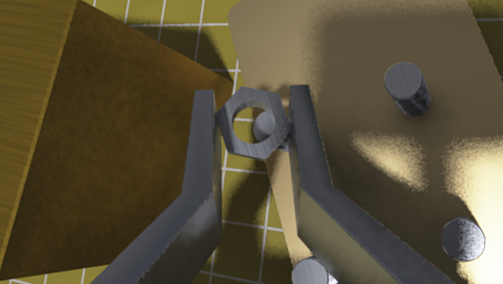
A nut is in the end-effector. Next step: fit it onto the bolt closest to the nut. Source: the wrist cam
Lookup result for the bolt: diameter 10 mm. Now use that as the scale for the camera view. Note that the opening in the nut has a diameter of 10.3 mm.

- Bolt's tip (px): (268, 127)
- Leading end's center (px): (253, 126)
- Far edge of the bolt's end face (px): (253, 121)
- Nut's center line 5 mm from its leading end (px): (253, 124)
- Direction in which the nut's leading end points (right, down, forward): [0.02, 0.20, 0.98]
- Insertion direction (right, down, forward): [0.39, 0.21, 0.90]
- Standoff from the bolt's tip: 11.7 mm
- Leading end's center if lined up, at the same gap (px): (252, 120)
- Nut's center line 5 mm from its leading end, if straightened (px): (245, 123)
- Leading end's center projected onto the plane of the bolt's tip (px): (269, 133)

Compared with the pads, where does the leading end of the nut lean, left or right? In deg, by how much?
0°

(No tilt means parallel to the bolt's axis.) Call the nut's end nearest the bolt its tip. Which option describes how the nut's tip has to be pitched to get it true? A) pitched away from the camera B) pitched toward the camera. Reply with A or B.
B

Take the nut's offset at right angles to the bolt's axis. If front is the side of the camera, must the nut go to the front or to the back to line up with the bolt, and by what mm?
To the back, 0.9 mm.

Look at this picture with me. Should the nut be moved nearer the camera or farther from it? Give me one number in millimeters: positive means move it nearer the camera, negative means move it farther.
-0.9 mm

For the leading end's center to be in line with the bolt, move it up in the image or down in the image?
Up

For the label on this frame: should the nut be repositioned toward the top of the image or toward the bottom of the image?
Top
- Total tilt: 22°
